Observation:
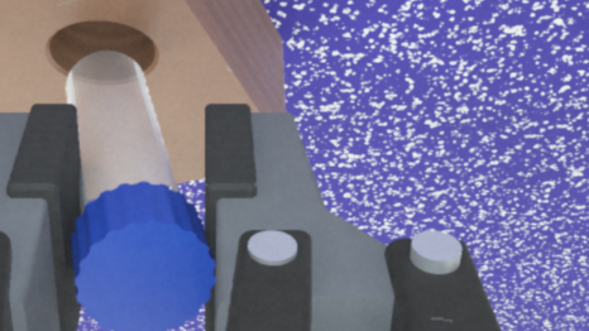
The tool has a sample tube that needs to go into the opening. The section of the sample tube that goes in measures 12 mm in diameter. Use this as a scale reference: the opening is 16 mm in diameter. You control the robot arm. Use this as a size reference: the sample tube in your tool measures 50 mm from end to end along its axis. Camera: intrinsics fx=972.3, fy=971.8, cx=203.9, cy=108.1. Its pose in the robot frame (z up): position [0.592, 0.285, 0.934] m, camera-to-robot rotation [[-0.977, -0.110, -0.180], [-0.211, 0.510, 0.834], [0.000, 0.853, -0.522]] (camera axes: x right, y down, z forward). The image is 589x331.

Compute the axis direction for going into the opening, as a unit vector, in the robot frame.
[0.00, 0.00, -1.00]
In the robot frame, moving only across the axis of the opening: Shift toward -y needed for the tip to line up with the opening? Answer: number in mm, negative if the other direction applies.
2.5
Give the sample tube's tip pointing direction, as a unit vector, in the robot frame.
[0.06, 0.55, -0.83]
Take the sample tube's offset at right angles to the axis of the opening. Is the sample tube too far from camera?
Yes
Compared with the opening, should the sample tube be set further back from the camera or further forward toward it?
Further forward
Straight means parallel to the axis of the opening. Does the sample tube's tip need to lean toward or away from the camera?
It needs to lean toward the camera.
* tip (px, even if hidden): (105, 84)
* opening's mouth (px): (102, 54)
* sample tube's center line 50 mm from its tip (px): (146, 280)
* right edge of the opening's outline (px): (155, 58)
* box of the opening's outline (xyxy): [49, 23, 155, 83]
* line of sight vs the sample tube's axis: 25°
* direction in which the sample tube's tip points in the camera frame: [-0.18, -0.44, 0.88]
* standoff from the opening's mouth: 3.7 mm
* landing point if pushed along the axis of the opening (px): (106, 64)
